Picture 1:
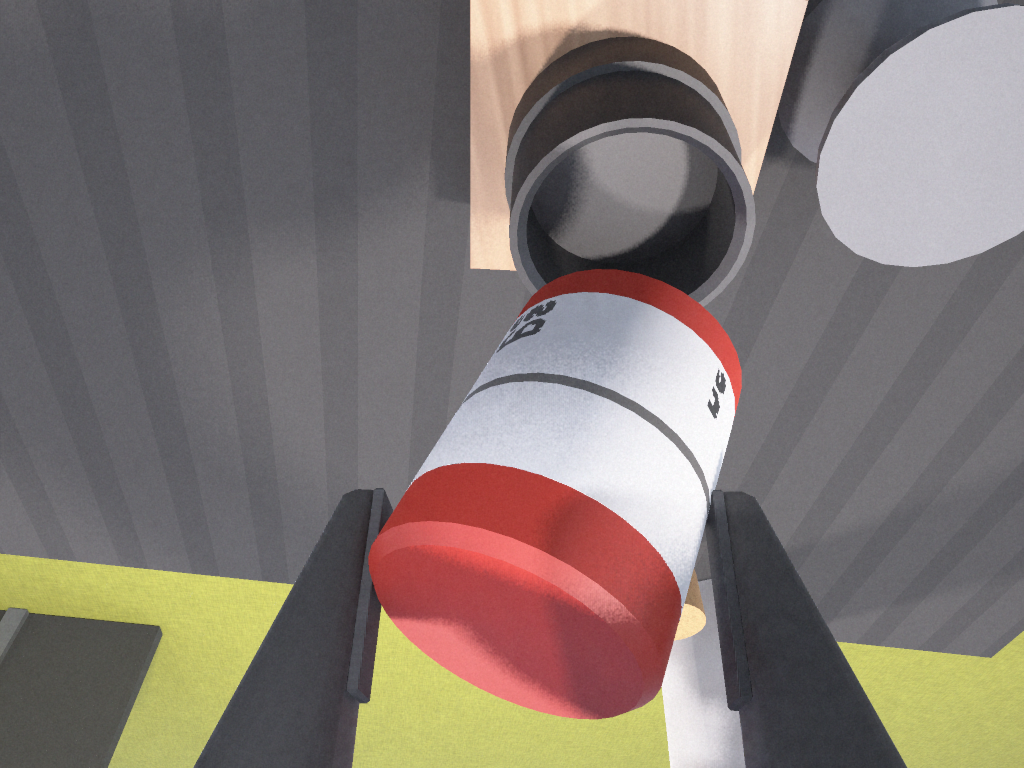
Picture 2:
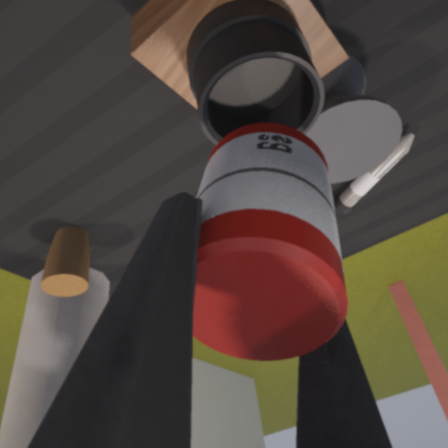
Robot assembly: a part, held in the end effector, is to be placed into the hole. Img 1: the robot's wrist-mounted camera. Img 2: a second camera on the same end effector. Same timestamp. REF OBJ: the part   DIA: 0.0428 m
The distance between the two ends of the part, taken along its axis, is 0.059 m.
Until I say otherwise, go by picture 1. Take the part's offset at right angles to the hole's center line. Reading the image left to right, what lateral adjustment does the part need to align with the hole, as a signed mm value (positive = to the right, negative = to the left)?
+4.3 mm

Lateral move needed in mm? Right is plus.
4.3 mm

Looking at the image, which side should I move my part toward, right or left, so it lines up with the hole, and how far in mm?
Right, 4.3 mm

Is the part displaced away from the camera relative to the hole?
Yes

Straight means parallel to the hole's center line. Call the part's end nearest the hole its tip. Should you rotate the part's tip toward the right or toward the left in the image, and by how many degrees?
Toward the left, 20.4°

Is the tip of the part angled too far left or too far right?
Too far right

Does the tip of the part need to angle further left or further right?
Further left
